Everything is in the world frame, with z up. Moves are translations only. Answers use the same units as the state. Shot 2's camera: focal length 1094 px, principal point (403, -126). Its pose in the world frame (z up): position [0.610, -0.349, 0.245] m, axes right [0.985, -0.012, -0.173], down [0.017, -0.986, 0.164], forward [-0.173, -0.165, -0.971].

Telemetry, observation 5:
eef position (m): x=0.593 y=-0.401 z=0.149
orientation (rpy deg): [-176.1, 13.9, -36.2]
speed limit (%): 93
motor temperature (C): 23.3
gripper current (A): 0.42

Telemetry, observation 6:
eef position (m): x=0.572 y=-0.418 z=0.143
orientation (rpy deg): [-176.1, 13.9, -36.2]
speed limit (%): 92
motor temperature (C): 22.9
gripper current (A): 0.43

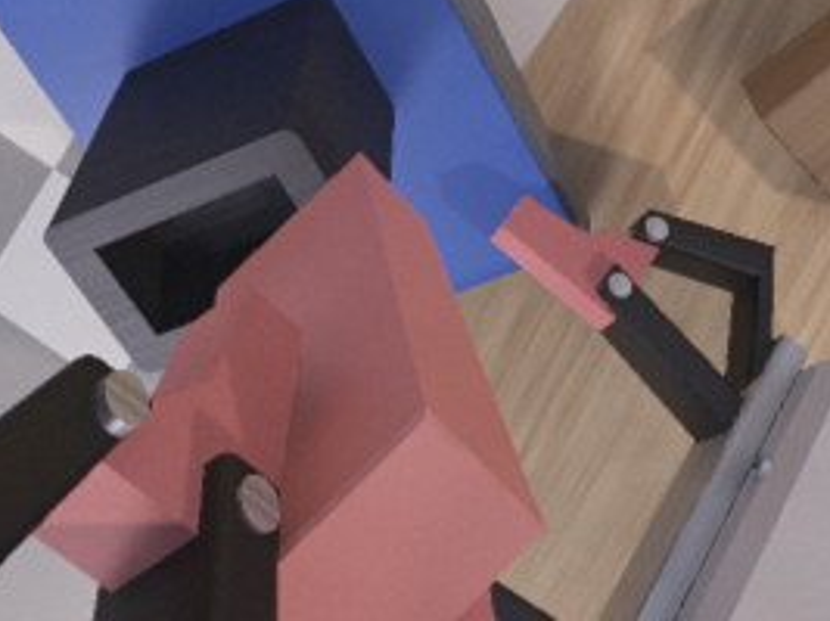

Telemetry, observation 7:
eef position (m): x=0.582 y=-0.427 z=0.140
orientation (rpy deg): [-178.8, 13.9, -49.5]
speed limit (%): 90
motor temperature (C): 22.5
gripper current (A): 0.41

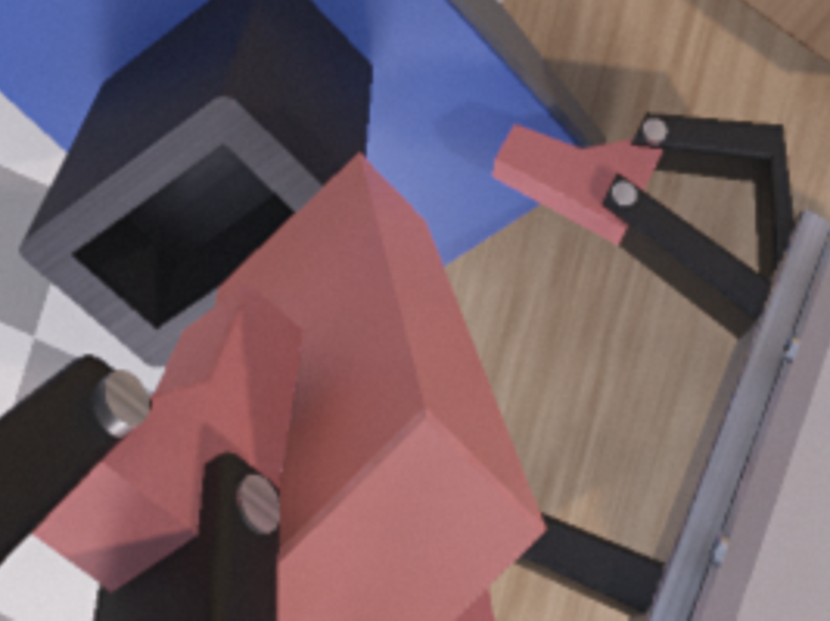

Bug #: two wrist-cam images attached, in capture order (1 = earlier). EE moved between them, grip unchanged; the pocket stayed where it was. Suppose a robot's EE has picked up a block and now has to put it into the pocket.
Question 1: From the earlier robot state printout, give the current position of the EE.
x=0.582 y=-0.427 z=0.140
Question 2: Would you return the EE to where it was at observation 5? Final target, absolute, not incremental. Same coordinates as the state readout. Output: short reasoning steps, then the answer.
Now at x=0.582 y=-0.427 z=0.140
Move by x=0.011 y=0.026 z=0.009
x: 0.582 + 0.011 = 0.593
y: -0.427 + 0.026 = -0.401
z: 0.140 + 0.009 = 0.149
Answer: x=0.593 y=-0.401 z=0.149
